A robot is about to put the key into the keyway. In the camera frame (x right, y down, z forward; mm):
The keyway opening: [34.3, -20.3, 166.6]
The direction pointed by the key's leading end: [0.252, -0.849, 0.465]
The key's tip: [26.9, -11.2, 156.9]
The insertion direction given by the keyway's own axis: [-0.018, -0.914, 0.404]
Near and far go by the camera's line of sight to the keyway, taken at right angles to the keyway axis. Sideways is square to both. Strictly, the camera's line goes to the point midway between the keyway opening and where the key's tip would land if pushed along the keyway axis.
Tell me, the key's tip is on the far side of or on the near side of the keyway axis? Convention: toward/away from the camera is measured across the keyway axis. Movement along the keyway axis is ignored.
near side
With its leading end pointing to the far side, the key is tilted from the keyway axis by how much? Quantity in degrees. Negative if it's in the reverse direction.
+8.3
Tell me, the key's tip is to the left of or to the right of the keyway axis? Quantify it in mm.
6.3 mm left
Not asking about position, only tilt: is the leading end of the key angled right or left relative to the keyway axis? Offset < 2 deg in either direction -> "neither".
right
